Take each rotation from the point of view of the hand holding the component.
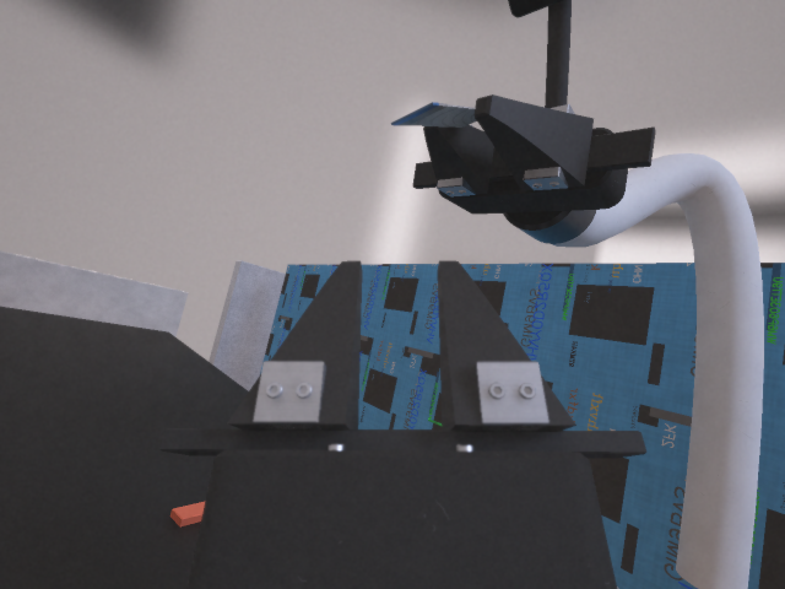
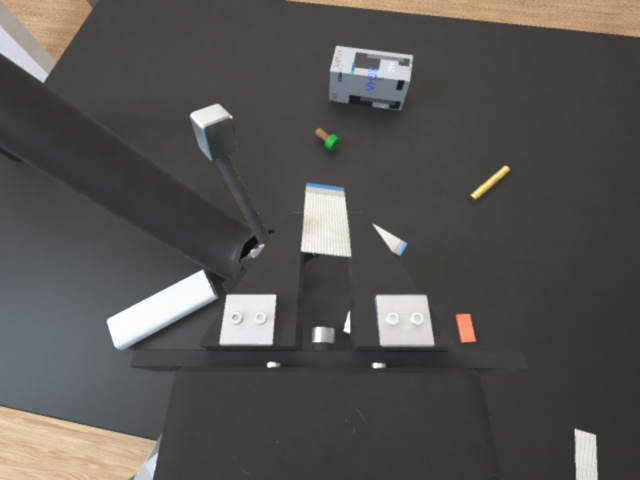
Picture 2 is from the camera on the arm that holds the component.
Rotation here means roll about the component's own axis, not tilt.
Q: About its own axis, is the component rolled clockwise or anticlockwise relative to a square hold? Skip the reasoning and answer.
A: Clockwise
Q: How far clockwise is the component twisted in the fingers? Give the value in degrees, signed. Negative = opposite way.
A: 9.5
